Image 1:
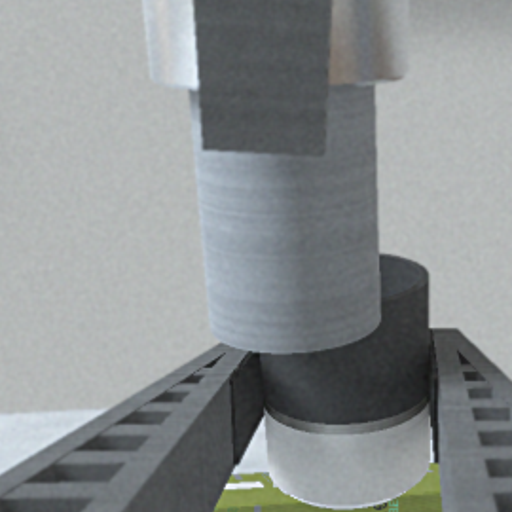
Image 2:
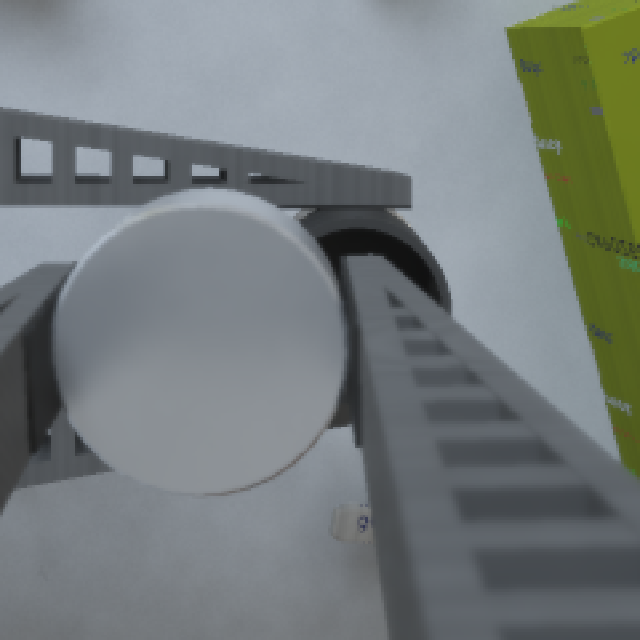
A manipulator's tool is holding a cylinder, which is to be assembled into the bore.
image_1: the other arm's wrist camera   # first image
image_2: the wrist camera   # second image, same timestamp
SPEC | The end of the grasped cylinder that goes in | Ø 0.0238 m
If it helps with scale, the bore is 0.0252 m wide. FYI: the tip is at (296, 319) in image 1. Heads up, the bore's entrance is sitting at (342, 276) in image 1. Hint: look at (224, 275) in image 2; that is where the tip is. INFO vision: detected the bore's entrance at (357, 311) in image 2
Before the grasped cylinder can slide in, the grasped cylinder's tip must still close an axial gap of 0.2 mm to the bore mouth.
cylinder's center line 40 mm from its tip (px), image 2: (205, 332)
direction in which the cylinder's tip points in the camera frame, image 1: [0.01, 0.95, 0.32]
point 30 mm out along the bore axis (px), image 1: (335, 87)

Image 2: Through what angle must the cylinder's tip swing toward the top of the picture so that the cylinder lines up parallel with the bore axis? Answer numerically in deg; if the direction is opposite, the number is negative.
0

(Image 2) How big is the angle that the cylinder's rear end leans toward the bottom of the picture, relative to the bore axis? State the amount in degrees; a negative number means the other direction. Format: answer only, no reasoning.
0

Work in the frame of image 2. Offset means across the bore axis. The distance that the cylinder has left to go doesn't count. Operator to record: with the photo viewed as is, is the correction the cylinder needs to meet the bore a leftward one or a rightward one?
Rightward
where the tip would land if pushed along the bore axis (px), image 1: (296, 320)

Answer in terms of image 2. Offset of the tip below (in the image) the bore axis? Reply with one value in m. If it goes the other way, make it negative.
-0.0054
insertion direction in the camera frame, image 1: [0.01, 0.95, 0.32]
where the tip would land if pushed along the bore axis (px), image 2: (225, 275)
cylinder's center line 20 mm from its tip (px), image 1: (288, 179)
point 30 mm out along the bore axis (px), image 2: (370, 358)
